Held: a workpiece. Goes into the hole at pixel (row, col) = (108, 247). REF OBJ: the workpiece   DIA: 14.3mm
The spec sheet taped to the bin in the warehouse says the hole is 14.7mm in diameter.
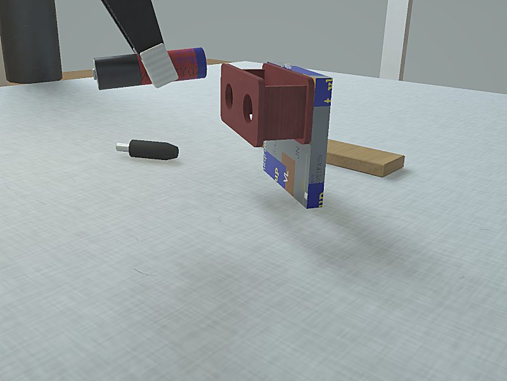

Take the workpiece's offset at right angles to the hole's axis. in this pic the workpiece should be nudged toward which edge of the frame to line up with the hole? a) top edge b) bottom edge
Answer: b
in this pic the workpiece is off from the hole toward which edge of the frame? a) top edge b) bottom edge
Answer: a
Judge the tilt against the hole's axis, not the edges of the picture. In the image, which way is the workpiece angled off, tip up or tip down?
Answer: Tip up
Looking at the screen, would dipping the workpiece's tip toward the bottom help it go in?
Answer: Yes
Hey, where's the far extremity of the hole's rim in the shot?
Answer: [243, 108]
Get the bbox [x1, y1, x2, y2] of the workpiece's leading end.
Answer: [199, 47, 207, 77]
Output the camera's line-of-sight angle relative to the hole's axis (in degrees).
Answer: 72°
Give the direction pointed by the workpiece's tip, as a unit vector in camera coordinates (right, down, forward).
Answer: [0.95, -0.17, 0.27]
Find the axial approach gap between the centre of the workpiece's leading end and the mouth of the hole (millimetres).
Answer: 20 mm
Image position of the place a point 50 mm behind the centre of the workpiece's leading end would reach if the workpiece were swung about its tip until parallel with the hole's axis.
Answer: [94, 63]
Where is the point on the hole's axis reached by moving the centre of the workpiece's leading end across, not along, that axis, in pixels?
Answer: [207, 110]
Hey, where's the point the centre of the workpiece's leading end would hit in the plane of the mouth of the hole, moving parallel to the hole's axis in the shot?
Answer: [243, 62]
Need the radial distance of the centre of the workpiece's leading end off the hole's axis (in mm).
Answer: 23 mm
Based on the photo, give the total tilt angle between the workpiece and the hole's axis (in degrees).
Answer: 5°
